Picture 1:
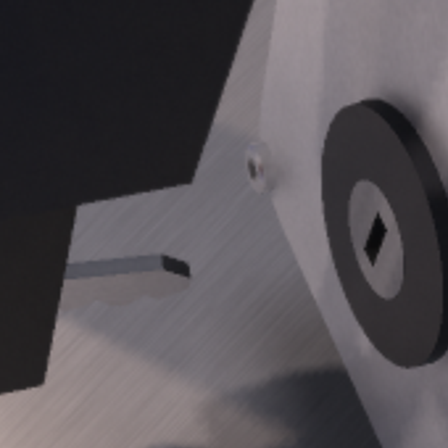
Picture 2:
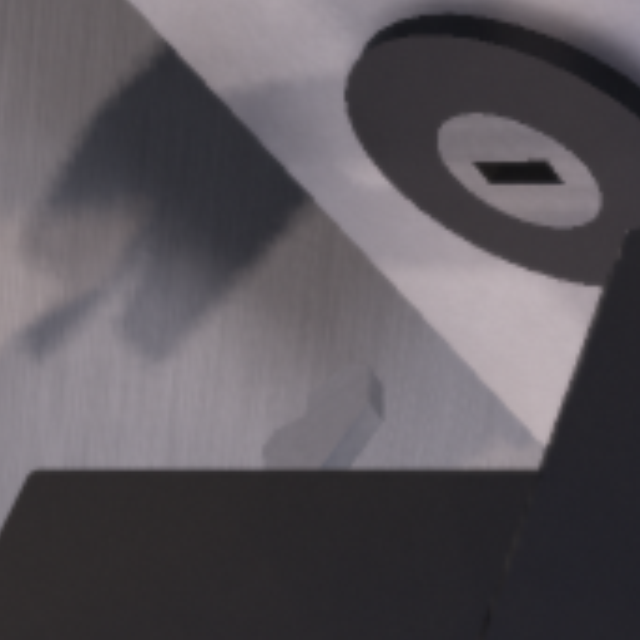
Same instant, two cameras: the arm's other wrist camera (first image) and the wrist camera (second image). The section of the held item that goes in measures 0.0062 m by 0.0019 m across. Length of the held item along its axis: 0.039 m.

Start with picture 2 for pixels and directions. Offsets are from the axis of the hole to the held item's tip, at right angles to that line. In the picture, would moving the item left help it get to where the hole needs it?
No

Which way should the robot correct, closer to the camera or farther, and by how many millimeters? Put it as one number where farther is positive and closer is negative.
+1.5 mm

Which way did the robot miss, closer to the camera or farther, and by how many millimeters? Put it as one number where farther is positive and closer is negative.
-1.5 mm

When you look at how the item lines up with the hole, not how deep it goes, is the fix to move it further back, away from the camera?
Yes

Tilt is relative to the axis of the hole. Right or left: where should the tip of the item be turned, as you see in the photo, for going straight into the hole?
left

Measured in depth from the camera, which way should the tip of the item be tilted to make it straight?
Toward the camera

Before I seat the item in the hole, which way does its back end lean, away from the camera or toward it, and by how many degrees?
Toward the camera, by 10 degrees.

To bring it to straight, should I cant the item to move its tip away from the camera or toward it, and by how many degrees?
Tip toward the camera, 10°
